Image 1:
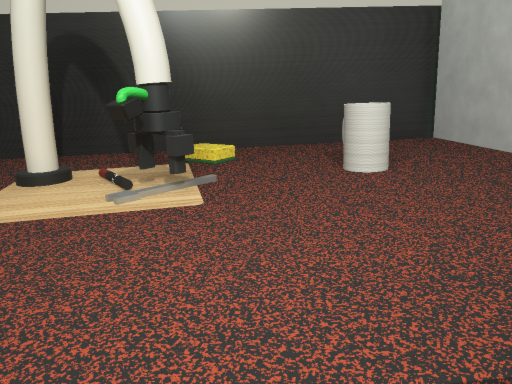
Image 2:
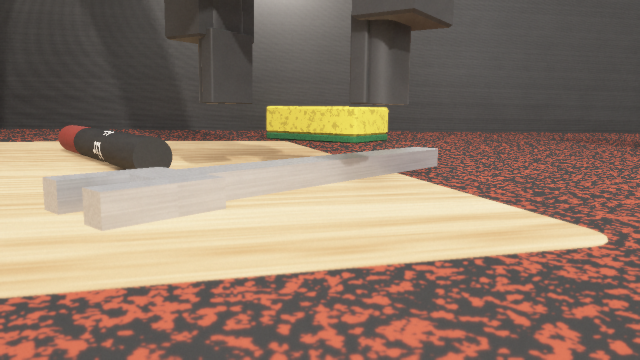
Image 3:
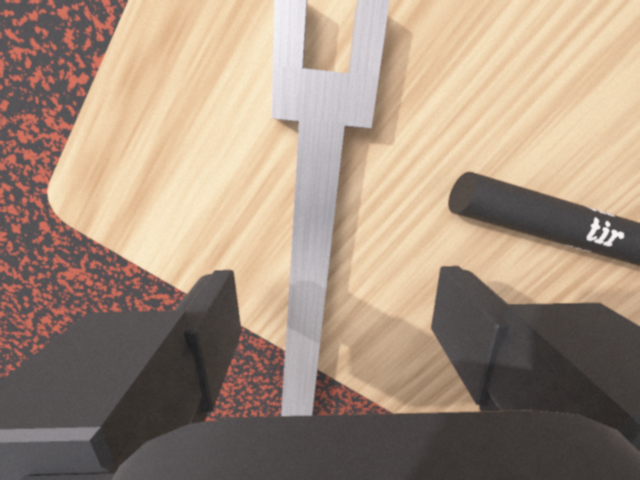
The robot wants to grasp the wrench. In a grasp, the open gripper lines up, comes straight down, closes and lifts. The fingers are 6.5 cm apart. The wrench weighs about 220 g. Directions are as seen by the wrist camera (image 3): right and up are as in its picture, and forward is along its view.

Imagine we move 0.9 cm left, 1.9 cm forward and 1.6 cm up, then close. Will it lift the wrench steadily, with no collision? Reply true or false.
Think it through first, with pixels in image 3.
Open fingertips: (229, 251) and (392, 249)
Their height above the table: 0.6 cm
Way in: clear.
The fingers overlap it by 0.3 cm from their tips.
Width at the pads: 1.7 cm
Once gripped, the pads press on it head-on.
Weight: about 220 g
Center of mass: (310, 249), 0.0 cm horizontally from the middle of where it's gripped
The pads can hold that.
Answer: true

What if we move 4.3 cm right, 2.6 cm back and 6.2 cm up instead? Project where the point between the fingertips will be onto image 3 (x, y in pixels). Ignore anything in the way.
(524, 62)

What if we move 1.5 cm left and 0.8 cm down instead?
(290, 324)

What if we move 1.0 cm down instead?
(336, 329)
